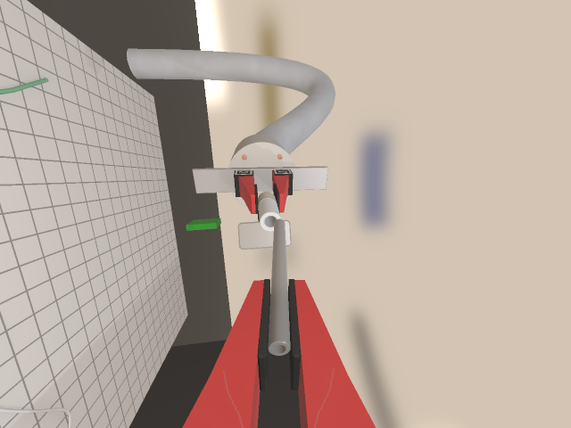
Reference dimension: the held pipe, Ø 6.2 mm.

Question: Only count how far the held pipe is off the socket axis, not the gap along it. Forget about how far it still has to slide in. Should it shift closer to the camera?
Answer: No

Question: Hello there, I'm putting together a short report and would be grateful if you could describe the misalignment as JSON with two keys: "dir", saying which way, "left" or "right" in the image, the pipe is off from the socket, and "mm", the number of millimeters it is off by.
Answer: {"dir": "right", "mm": 5}

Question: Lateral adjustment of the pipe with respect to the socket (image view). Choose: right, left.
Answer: Left

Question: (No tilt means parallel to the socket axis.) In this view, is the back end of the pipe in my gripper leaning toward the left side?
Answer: Yes

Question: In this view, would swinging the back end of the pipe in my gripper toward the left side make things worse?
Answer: Yes
